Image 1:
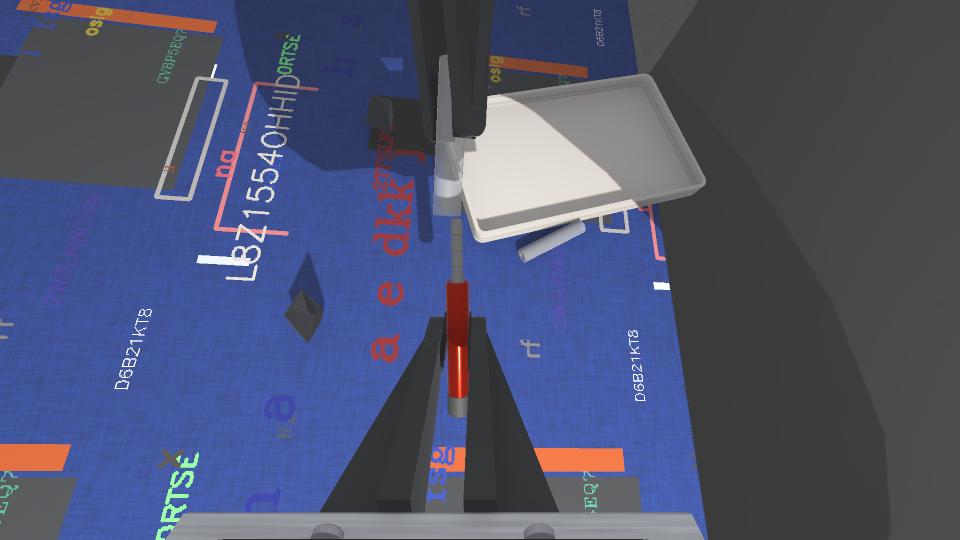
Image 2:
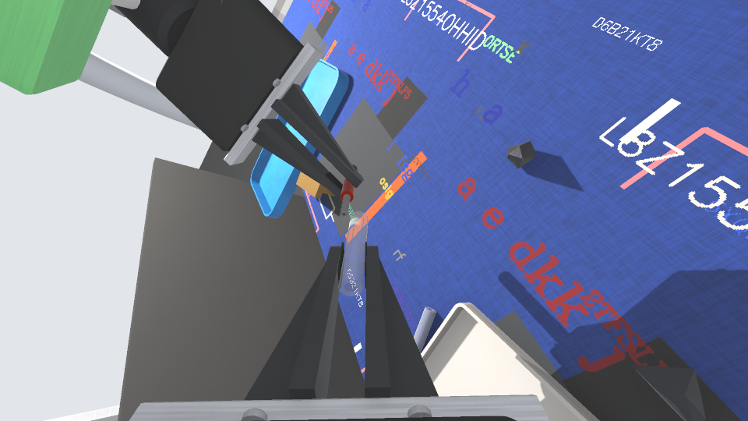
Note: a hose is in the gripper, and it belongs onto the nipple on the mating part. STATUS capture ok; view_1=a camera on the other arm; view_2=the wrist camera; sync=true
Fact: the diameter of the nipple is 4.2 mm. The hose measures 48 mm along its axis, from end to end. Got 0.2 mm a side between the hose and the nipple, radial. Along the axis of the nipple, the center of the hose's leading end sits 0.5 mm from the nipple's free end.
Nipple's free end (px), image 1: [456, 218]
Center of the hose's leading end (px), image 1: [446, 215]
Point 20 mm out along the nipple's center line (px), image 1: [455, 152]
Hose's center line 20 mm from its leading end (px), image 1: [449, 153]
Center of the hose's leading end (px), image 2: [359, 218]
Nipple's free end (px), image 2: [343, 214]
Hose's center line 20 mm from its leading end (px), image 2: [356, 241]
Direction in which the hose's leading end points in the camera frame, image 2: [0.02, -0.52, 0.85]
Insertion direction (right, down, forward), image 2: [-0.01, -0.46, 0.89]
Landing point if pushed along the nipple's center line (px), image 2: [359, 218]
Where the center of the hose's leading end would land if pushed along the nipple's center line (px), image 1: [446, 216]

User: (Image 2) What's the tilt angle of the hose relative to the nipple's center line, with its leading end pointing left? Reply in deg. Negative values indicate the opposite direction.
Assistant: -1.3

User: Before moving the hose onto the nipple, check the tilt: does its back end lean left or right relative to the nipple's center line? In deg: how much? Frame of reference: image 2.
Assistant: 1.3° left

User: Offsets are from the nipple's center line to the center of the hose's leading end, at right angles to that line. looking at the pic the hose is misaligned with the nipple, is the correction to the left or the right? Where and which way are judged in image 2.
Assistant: to the left

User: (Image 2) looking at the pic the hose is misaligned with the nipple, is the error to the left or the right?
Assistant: to the right

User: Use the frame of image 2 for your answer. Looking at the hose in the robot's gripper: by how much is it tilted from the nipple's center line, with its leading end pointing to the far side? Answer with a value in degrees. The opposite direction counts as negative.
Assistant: -3.8

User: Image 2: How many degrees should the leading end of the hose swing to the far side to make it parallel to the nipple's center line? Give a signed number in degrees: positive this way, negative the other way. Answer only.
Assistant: 3.8

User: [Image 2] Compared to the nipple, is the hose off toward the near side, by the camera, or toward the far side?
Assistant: Toward the far side, 1 mm.

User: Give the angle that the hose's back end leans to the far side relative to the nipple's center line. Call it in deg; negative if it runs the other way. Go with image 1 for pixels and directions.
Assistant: 0.8
